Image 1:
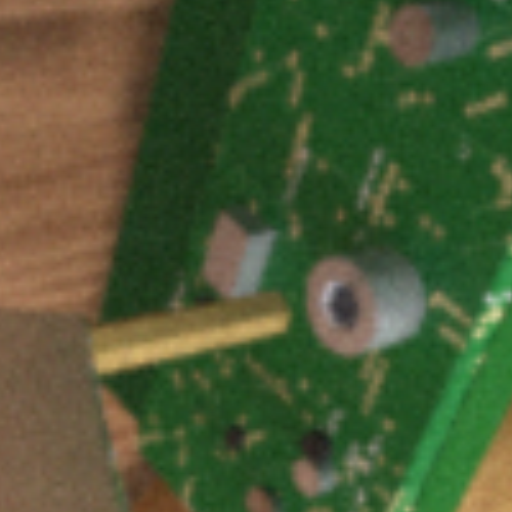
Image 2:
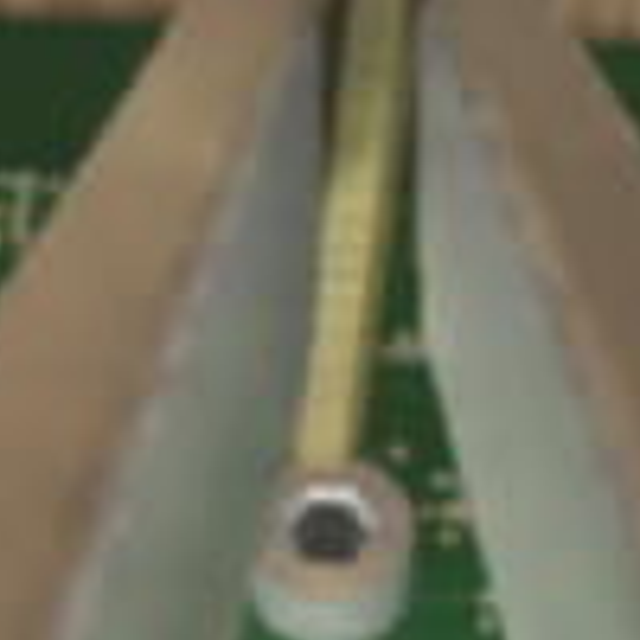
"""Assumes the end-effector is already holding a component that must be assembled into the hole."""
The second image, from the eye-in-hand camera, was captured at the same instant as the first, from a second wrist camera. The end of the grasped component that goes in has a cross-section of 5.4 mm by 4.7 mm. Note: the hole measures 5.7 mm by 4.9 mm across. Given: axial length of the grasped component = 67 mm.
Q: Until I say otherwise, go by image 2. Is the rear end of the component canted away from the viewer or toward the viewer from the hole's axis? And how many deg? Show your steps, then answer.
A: If it were straight, the component would be seen about 30° from end-on
It's seen about 30° from end-on
Its rear end leans 30 - 30 = 0°
Final answer: 0°
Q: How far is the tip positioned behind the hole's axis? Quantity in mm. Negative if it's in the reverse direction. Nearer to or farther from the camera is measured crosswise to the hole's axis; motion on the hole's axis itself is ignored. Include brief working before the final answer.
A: Image 2: tip at [319, 438], hole at [328, 527]
Image 1: tip at [276, 310], hole at [340, 306]
Let g be the gap along the axis, d the offset away from image 2's camera, and s the offset to the right in image 2
s ≈ -0.4 mm
In image 2 it looks 6.1 mm out along the axis: 0.47 g + 0.88 d = 6.1
In image 1 it looks 7.1 mm out along the axis: 0.75 g + 0.48 d - 0.45 s = 7.1
Solving: g = 7.3 mm, d = 3.0 mm
Final answer: 3.0
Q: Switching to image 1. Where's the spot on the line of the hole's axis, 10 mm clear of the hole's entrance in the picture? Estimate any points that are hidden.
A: [275, 326]
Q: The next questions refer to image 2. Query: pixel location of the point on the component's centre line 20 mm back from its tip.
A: [339, 278]
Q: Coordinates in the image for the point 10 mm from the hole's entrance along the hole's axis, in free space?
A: [325, 456]
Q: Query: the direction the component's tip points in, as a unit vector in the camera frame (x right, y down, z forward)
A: [-0.10, 0.68, 0.72]
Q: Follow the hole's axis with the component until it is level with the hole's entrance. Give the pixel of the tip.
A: [321, 490]
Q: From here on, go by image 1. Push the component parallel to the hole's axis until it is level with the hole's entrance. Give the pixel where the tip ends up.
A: [323, 297]
